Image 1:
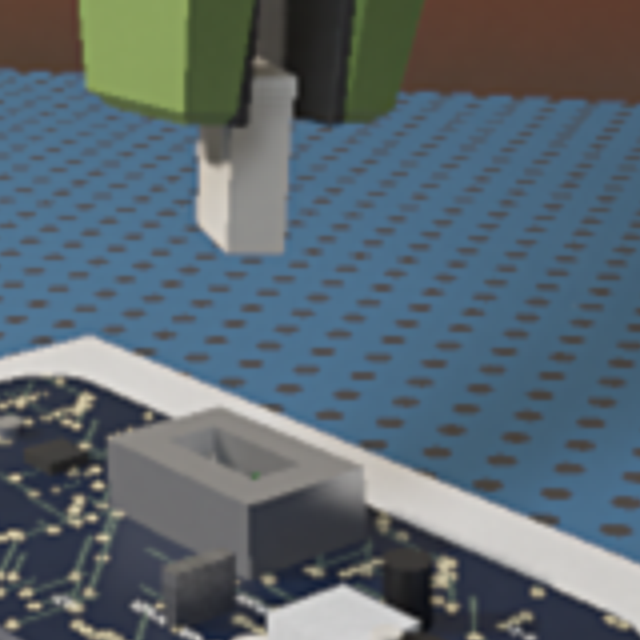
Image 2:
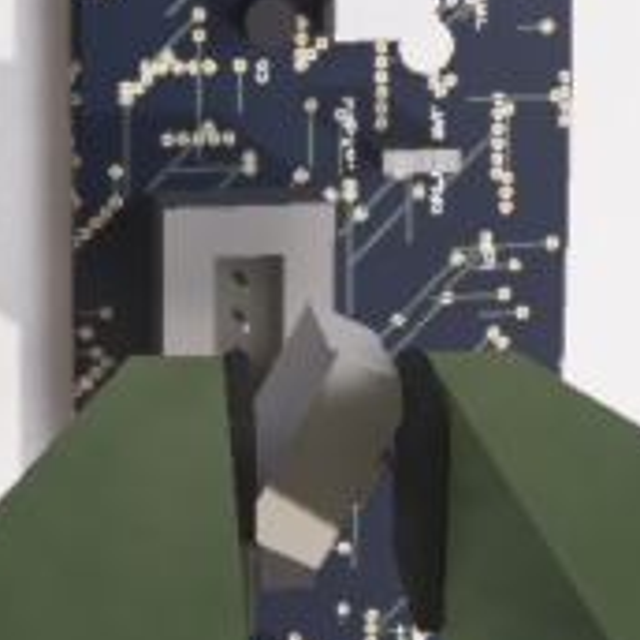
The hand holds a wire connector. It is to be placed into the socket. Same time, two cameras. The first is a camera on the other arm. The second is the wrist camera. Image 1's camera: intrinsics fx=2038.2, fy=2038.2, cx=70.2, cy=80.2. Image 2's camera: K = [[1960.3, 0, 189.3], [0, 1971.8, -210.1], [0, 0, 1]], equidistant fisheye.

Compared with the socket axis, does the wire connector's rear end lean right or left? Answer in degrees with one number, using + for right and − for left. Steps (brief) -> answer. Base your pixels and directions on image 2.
Leading end at (300, 389)
20 mm back along its center line: (328, 463)
If it were straight, that would be at (349, 461)
The difference has a component of 20.6 px left
At about 12.21 px/mm, that's 20.6 / 12.21 = 1.7 mm
Its rear end leans asin(1.7 / 20) = 5° that way, so its leading end points right
=> -5
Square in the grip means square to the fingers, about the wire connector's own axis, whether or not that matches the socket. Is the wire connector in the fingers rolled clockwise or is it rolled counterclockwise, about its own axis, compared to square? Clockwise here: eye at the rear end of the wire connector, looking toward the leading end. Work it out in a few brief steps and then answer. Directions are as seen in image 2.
Across its leading end, its midline runs from (260, 462) to (341, 314)
Square in the fingers, that would run from (299, 470) to (301, 306)
So it's rolled about 27° clockwise
=> clockwise
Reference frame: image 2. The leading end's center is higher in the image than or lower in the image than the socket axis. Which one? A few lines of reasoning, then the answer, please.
Leading end at (300, 389), socket at (249, 331)
Gap along the axis ≈ 26.7 mm
Pushed straight in, it lands at (249, 313)
Its miss has a component of 17.7 px up in the image
Scale that way ≈ 9.3 px/mm
Offset = 17.7 / 9.3 = 1.9 mm
=> higher
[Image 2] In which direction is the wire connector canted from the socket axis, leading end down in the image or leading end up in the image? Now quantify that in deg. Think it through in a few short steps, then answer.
Leading end at (300, 389)
20 mm back along its center line: (328, 463)
If it were straight, that would be at (349, 461)
The difference has a component of 0.6 px down in the image
At about 11.62 px/mm, that's 0.6 / 11.62 = 0.1 mm
Its rear end leans asin(0.1 / 20) = 0° that way
=> 0°
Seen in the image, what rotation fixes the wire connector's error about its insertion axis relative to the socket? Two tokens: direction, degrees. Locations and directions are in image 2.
anticlockwise 27
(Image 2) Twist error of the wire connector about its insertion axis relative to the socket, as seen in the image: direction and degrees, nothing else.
clockwise 27°
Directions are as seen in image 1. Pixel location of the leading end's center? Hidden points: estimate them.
(239, 238)
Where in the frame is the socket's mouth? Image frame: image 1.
(233, 451)
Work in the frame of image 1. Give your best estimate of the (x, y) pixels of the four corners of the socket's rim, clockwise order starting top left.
(167, 439), (214, 425), (301, 464), (253, 479)
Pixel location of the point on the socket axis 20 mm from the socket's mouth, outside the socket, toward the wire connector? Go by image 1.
(230, 290)
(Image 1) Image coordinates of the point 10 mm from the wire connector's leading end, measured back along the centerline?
(243, 153)
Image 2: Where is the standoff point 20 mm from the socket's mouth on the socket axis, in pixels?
(285, 388)
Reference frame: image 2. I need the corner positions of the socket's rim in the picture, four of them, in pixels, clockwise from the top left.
(214, 257), (284, 254), (283, 404), (213, 407)
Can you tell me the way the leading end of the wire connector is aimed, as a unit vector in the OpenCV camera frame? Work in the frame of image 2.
[-0.06, 0.00, 1.00]
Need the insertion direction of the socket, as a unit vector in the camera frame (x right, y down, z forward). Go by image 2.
[-0.14, 0.00, 0.99]
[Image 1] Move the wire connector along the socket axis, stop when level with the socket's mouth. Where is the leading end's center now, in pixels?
(243, 456)
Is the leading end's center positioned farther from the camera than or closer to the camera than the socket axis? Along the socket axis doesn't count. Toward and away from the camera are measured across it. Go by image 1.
closer
